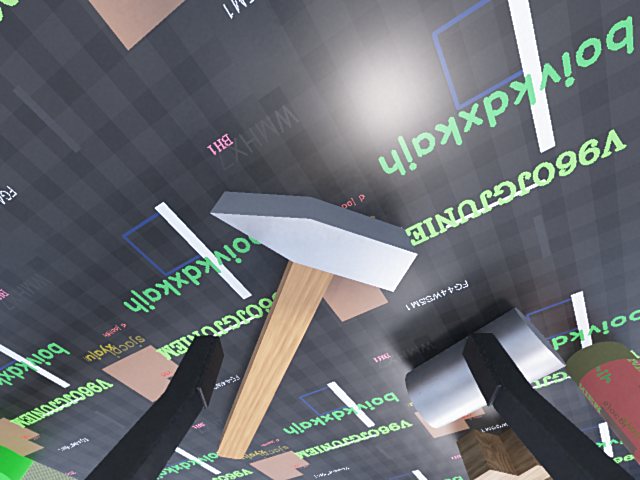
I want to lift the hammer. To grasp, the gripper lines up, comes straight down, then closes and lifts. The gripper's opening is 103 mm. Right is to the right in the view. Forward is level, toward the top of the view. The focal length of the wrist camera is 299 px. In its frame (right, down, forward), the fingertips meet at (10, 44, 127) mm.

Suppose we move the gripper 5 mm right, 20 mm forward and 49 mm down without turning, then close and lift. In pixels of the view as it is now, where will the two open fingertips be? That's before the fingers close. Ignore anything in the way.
(249, 243) and (444, 242)

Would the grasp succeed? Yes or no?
Yes

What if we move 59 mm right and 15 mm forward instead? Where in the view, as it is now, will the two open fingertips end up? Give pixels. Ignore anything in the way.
(363, 319) and (621, 317)

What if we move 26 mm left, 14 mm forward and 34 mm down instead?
(183, 270) and (391, 268)

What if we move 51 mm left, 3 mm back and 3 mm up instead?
(99, 357) and (345, 355)

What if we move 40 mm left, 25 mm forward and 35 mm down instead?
(148, 251) and (363, 250)

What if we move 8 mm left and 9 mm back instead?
(206, 359) and (440, 357)

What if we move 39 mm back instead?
(235, 399) and (445, 397)

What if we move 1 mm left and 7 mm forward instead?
(216, 334) and (466, 332)

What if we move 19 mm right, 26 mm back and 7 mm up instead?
(270, 396) and (499, 394)
